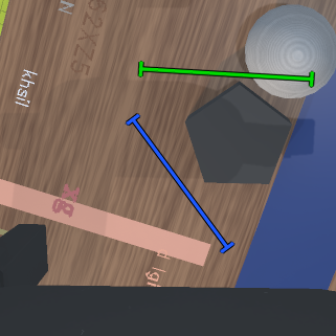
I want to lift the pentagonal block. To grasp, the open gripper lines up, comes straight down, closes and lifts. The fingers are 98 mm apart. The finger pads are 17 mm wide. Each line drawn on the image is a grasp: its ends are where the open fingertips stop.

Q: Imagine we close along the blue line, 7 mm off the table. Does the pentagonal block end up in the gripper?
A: No.
